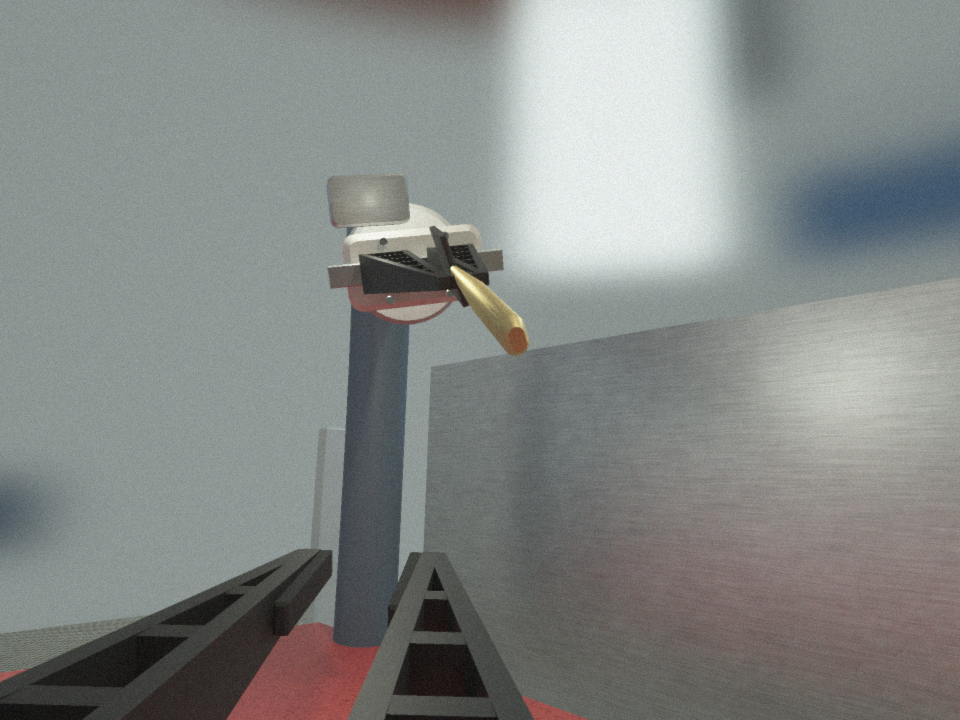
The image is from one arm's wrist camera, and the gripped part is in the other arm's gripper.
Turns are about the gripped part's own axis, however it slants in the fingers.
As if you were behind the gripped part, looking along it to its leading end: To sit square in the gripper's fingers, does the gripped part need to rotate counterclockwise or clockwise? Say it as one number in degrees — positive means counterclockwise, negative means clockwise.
14
